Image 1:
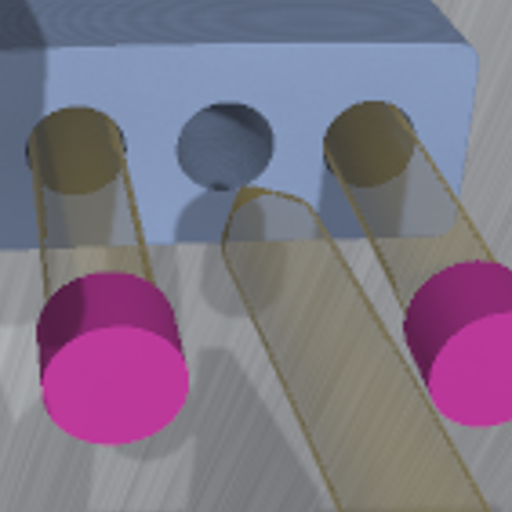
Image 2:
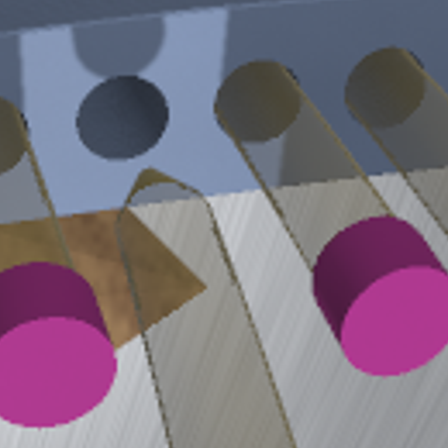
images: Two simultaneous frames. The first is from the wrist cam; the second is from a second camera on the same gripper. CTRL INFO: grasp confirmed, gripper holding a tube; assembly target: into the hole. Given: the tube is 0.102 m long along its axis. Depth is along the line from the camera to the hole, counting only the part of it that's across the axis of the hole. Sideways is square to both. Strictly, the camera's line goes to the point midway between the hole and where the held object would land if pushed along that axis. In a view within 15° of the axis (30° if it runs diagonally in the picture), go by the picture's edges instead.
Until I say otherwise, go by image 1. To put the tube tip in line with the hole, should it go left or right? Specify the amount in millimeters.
left, 0.4 mm
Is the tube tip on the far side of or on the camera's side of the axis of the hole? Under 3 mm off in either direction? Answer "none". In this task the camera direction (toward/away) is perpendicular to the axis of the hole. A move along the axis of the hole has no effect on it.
none
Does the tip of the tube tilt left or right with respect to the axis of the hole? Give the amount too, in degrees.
left, 4°
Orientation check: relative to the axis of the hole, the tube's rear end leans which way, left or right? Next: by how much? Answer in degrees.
right, 4°
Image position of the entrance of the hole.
(225, 147)
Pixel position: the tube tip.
(247, 195)
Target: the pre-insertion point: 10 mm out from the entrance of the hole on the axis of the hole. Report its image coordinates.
(238, 179)
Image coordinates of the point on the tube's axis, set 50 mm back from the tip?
(366, 420)
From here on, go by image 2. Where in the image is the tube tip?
(149, 177)
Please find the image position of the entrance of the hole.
(122, 118)
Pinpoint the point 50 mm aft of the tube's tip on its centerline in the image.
(223, 418)
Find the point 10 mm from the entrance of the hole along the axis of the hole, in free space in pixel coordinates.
(138, 150)
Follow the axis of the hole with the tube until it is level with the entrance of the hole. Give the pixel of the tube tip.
(122, 123)
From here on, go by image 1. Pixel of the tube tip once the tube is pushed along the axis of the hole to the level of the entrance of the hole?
(226, 141)
